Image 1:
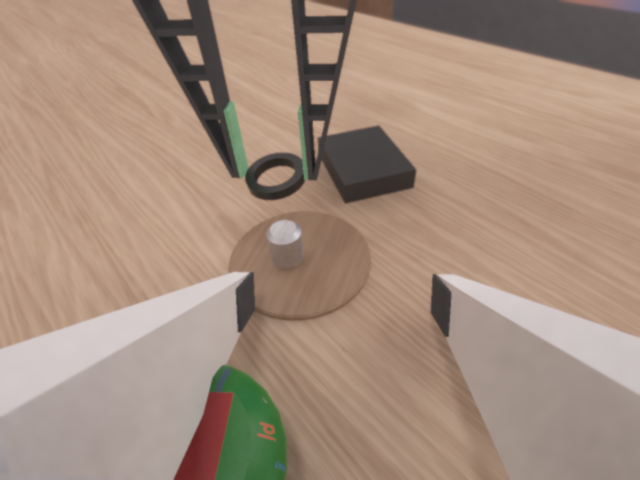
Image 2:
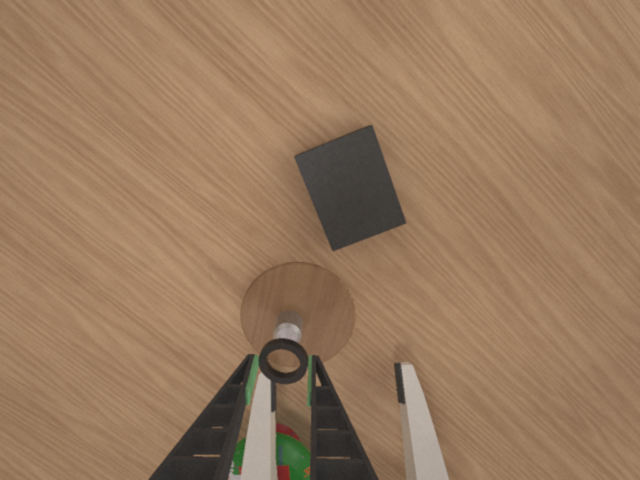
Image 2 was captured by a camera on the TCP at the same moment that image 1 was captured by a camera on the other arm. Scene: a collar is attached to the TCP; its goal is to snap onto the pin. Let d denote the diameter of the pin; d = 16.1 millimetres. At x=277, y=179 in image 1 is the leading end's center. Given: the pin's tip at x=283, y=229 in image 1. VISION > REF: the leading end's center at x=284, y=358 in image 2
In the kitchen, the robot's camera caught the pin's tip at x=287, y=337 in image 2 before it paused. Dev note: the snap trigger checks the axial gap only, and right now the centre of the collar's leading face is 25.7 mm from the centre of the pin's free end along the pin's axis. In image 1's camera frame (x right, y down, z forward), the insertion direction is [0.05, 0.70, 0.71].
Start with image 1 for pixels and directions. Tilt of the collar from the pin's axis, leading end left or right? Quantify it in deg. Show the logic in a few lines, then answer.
Leading end at x=277, y=179
10 mm back along its center line: x=271, y=160
If it were straight, that would be at x=273, y=159
The difference has a component of 3.1 px left
At about 2.54 px/mm, that's 3.1 / 2.54 = 1.2 mm
Its back end leans asin(1.2 / 10) = 7° that way, so its leading end points right
=> 7° right
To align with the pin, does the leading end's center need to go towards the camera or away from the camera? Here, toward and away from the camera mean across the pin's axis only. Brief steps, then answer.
Image 1: leading end at x=277, y=179, pin at x=283, y=229
Image 2: leading end at x=284, y=358, pin at x=287, y=337
Let g be the gap along the axis, d the offset away from image 1's camera, and s the offset to the right in image 1
s ≈ 1.0 mm
In image 1 it looks 20.5 mm out along the axis: 0.73 g + 0.68 d = 20.5
In image 2 it looks 10.4 mm out along the axis: 0.49 g - 0.8 d - 0.35 s = 10.4
Solving: g = 25.9 mm, d = 2.4 mm
=> Towards
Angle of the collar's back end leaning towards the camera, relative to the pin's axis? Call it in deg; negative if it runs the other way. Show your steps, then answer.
If it were straight, the collar would be seen about 55° from end-on
It's seen about 51° from end-on
Its back end leans 55 - 51 = 4° towards the camera, so its leading end points away from the camera
=> 4
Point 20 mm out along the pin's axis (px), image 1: x=277, y=194
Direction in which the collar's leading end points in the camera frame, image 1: [0.16, 0.63, 0.76]
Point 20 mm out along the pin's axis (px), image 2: x=284, y=356
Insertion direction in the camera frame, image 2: [-0.01, -0.27, 0.96]
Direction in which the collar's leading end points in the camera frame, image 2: [0.09, -0.36, 0.93]
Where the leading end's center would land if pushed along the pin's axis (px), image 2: x=287, y=333
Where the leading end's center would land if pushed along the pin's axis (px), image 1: x=284, y=225
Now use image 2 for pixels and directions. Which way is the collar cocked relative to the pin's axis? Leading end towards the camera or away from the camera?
Towards
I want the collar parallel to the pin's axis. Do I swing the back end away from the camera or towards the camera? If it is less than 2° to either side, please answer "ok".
Towards
